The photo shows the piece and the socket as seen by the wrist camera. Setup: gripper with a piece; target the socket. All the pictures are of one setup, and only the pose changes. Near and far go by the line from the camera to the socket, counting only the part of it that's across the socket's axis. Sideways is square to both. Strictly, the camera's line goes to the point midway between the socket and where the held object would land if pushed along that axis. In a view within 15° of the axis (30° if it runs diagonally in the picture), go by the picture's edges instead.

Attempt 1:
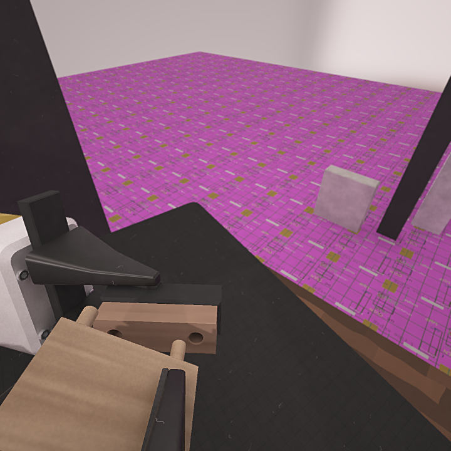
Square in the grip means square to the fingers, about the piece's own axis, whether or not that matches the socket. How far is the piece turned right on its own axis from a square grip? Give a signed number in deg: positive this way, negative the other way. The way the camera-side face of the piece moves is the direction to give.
28
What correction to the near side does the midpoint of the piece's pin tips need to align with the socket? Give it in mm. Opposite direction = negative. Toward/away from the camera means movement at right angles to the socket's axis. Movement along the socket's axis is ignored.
-12
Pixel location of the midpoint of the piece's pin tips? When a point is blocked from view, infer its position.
(137, 327)

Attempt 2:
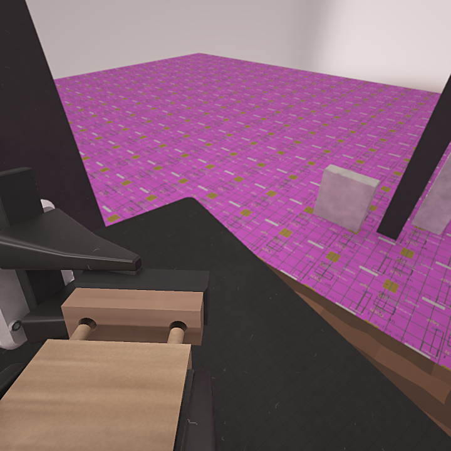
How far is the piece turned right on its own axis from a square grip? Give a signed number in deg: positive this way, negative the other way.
0
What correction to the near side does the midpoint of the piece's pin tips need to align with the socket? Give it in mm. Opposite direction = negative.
0
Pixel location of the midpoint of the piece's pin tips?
(131, 330)

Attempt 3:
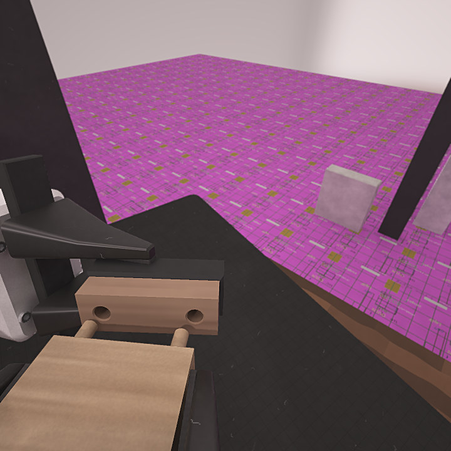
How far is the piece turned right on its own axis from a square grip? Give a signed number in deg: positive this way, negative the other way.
0
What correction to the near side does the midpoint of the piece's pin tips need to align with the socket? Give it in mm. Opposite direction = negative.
6
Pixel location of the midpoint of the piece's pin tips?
(136, 328)

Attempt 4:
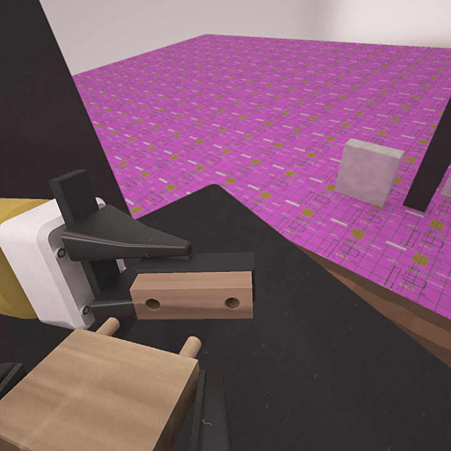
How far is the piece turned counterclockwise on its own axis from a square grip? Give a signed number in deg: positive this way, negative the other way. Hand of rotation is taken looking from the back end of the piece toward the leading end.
6
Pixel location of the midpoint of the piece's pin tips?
(153, 330)

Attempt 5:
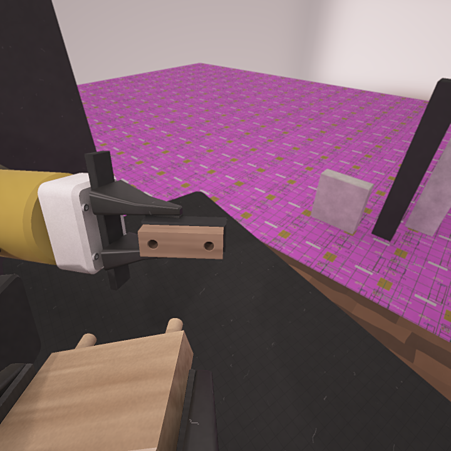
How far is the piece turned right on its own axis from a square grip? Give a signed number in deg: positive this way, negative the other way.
-16
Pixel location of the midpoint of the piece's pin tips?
(132, 330)

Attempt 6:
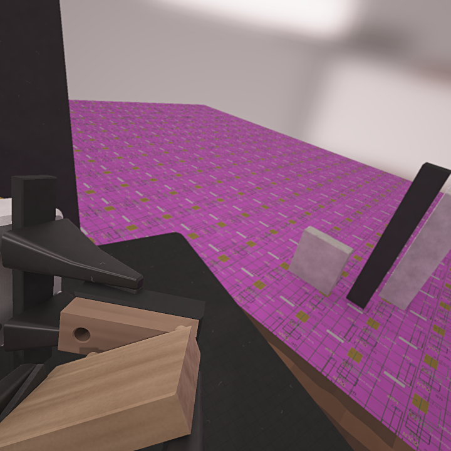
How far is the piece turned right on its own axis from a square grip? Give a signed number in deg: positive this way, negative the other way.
-19
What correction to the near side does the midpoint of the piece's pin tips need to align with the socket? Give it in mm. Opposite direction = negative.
-3
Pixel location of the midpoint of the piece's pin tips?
(138, 344)
